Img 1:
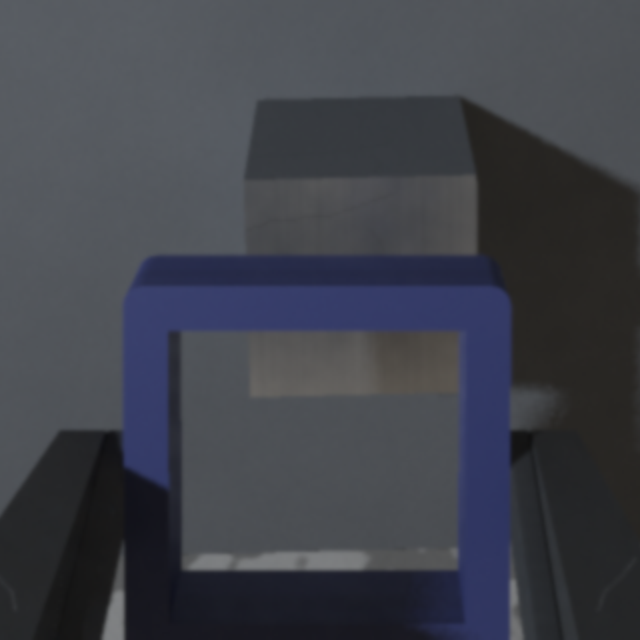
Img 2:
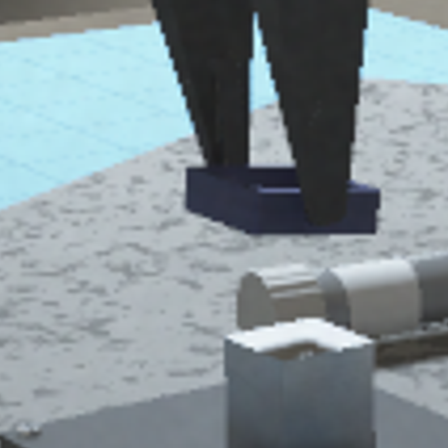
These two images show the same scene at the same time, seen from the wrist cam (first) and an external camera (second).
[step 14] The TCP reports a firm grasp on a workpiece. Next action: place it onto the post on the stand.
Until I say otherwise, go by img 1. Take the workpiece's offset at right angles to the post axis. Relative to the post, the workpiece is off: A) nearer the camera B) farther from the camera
B

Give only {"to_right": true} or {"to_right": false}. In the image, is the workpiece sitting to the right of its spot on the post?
{"to_right": false}

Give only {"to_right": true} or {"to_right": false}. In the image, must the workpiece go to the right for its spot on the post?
{"to_right": true}

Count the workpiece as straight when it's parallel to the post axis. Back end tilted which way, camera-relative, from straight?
Toward the camera.

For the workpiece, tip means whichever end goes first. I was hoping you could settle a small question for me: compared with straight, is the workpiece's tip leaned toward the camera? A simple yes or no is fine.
No

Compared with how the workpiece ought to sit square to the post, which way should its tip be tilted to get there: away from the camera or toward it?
Toward it
